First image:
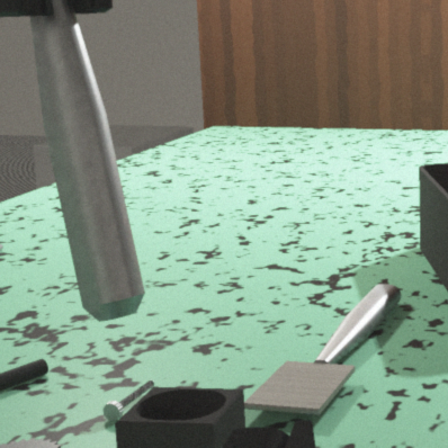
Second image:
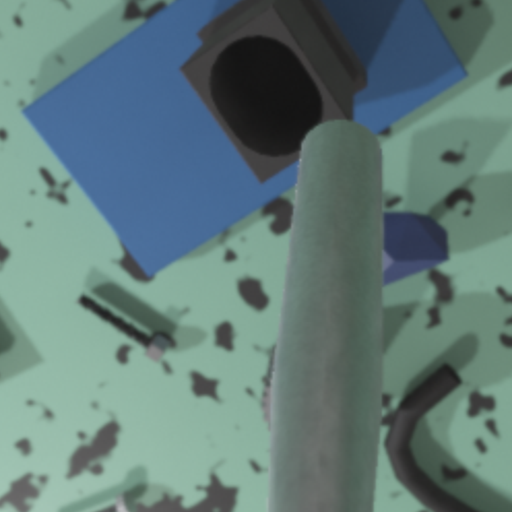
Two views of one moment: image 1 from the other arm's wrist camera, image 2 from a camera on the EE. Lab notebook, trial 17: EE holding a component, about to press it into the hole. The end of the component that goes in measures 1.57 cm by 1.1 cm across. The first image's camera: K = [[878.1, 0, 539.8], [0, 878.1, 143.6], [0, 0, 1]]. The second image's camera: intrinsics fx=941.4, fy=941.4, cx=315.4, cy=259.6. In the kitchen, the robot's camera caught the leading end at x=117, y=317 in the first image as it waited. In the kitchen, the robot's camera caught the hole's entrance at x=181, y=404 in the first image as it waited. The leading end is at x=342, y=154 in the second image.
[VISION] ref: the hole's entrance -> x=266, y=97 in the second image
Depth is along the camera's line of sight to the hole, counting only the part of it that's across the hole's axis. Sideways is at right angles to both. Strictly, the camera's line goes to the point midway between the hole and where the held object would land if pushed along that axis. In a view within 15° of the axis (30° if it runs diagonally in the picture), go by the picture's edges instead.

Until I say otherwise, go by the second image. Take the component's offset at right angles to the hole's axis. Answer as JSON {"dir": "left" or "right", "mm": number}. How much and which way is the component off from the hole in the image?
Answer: {"dir": "right", "mm": 12.8}
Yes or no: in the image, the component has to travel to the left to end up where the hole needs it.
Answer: Yes
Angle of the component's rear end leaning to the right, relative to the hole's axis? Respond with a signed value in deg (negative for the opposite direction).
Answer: -1.0
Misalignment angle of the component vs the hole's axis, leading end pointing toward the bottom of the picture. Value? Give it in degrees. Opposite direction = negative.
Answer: -17.3
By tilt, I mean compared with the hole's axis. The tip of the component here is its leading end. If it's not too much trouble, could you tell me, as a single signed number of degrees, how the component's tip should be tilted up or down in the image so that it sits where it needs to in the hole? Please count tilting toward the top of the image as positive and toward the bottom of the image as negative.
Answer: -17.3°
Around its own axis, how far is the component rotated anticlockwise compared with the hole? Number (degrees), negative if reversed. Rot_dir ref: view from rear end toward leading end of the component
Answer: -33.2
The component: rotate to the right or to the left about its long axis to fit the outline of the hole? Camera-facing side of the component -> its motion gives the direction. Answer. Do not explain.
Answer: Left
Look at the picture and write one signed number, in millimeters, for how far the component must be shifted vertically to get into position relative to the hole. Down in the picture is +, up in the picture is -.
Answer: -2.5 mm
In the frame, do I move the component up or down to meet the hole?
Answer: up
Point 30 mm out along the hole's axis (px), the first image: x=174, y=286
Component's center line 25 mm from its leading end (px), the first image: x=94, y=210
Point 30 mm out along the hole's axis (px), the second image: x=246, y=143
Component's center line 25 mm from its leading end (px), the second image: x=335, y=268
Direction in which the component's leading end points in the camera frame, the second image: [0.05, -0.63, 0.78]
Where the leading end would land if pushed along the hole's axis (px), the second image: x=344, y=113
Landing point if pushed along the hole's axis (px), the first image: x=125, y=421
